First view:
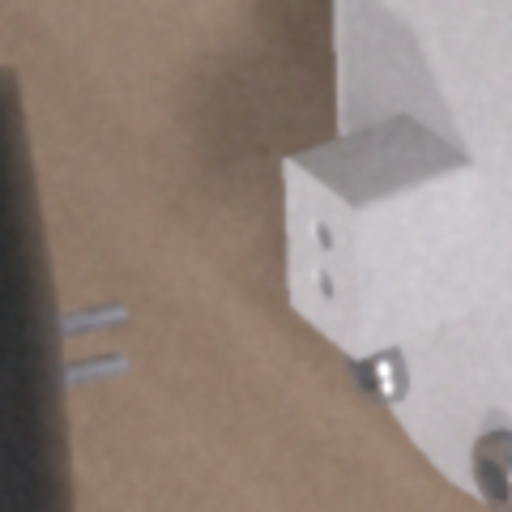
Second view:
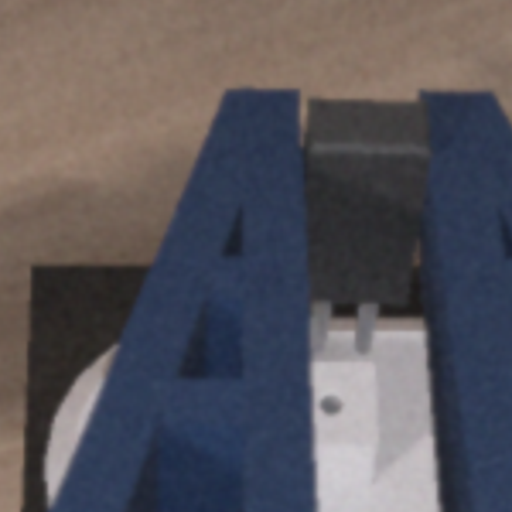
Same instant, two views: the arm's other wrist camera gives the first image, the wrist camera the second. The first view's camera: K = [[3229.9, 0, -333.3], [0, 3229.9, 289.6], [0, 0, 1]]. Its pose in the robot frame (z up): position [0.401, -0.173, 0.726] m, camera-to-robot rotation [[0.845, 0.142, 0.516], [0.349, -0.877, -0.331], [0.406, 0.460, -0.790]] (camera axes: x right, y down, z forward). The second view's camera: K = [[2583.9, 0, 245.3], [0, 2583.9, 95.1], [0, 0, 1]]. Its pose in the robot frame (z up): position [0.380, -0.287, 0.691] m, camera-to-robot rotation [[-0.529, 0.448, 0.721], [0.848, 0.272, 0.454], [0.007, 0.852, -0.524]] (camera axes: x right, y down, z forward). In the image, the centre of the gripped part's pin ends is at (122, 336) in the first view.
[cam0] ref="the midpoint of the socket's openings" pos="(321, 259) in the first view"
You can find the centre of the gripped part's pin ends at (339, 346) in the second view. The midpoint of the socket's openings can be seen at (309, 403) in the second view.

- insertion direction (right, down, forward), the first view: [0.90, -0.33, 0.27]
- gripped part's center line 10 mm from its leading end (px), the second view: (354, 234)
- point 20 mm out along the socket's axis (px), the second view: (323, 243)
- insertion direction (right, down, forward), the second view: [-0.01, 0.52, 0.85]
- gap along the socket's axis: 10.9 mm
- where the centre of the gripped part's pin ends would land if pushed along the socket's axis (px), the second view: (331, 427)
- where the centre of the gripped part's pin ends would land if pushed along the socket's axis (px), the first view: (342, 251)
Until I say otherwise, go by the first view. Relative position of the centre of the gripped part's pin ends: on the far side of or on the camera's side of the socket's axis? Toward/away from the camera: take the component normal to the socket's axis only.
camera's side
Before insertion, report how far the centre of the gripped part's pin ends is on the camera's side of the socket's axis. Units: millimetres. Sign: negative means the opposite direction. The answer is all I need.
2.0
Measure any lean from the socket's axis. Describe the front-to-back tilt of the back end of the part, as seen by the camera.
Leaning away from the camera
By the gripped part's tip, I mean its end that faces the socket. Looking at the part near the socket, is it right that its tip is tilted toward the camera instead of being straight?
Yes
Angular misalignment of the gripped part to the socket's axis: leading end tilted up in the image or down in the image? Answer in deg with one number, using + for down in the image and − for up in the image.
8
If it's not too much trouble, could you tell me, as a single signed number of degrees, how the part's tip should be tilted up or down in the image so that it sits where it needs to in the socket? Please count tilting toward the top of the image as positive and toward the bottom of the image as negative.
+8°
